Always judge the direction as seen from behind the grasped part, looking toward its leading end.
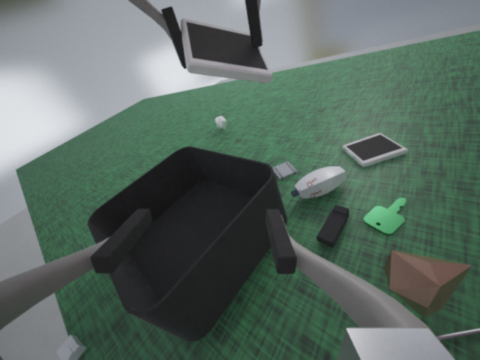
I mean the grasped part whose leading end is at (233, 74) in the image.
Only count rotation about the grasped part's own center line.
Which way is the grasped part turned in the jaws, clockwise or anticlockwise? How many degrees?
anticlockwise, 25.5°
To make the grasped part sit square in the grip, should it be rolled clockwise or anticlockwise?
clockwise
